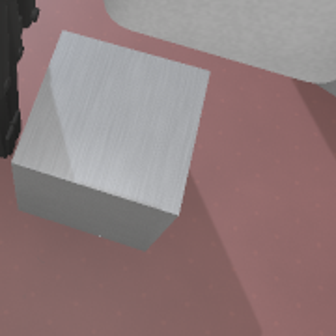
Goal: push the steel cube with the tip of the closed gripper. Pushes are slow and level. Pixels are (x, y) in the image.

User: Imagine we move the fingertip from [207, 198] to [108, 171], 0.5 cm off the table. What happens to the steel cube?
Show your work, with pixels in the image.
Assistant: In the image, it goes mostly left.
The center of mass is at [106, 146]. Projected to the push's height, it's at [99, 166].
The push's line passes through the center of mass.
Pushing left, through the center of mass, slides it with almost no turn.
Answer: It slides along with almost no turn.
